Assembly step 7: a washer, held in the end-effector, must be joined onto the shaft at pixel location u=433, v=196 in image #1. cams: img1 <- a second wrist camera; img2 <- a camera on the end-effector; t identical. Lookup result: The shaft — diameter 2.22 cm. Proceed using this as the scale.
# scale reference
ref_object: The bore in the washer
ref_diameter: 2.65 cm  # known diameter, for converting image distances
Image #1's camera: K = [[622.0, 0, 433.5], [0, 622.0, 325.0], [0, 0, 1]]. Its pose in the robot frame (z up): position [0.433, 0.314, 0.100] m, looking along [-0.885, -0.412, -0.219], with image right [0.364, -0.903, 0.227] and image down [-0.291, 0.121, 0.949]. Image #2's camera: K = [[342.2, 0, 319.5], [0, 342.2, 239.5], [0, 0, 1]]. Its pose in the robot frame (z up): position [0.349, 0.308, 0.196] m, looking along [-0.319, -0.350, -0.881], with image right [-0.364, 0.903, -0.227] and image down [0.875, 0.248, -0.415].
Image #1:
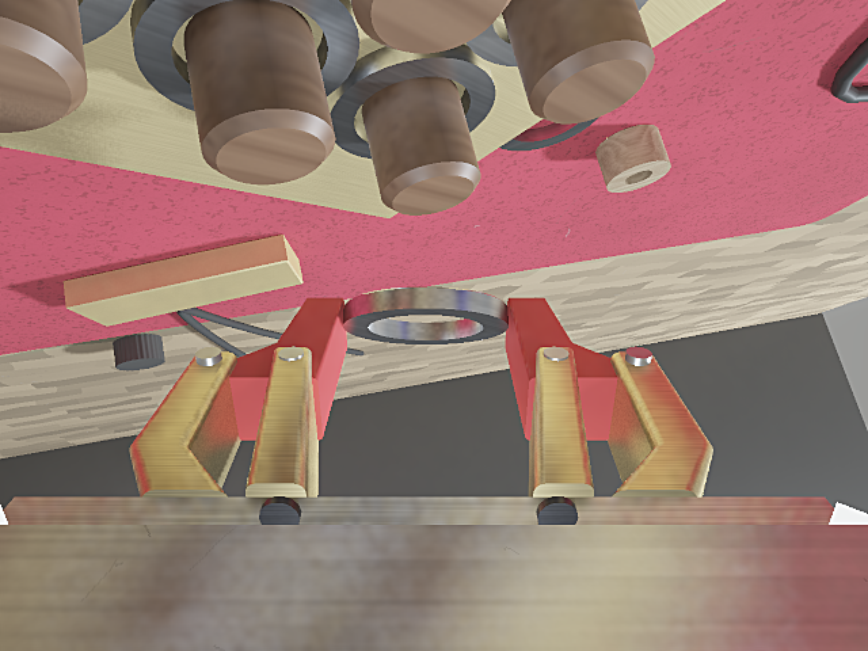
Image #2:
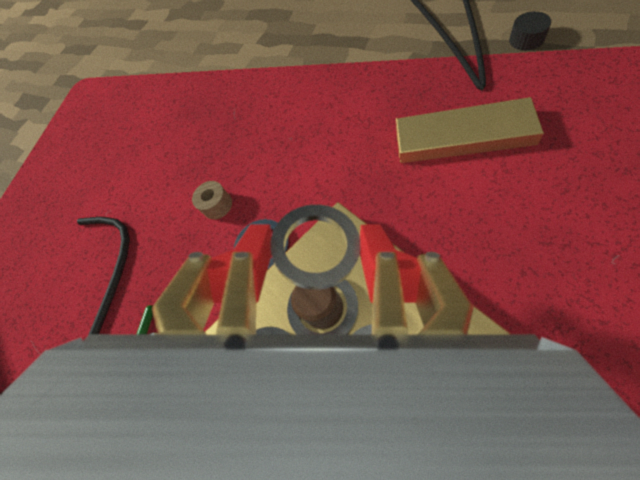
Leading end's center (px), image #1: [425, 309]
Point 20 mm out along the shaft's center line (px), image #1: [455, 283]
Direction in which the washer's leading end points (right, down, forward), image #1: [0.00, -0.97, 0.22]
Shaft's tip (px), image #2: [312, 296]
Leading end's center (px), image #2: [315, 247]
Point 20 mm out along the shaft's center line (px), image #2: [300, 283]
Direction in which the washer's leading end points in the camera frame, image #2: [0.00, 0.43, 0.90]
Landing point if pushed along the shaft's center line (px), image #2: [325, 263]
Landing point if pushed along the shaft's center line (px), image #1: [407, 230]
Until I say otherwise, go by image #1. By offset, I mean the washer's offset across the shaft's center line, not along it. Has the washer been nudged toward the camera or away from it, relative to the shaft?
Away from it
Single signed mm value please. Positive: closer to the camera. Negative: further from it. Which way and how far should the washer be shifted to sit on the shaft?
15.3
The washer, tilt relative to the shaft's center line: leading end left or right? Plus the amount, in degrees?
Right, 13°
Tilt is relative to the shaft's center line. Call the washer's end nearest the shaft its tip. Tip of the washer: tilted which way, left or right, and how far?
13° to the right
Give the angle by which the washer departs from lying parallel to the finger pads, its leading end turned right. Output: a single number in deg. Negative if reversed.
0
